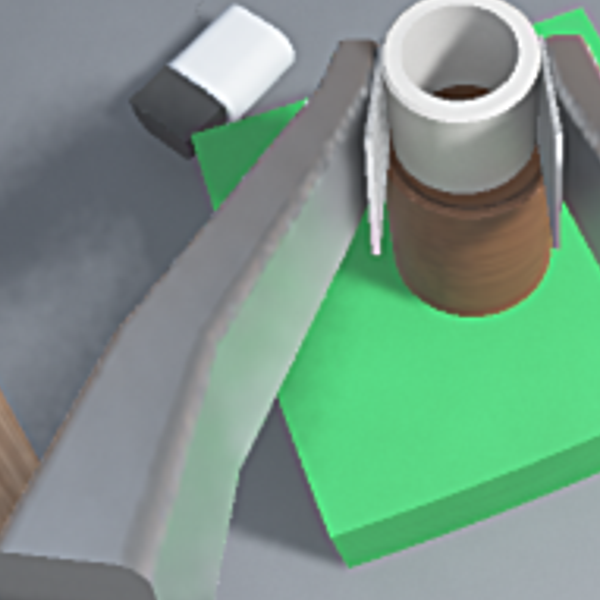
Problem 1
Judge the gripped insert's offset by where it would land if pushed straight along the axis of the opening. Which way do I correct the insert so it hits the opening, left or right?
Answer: right

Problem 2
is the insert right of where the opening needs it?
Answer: no
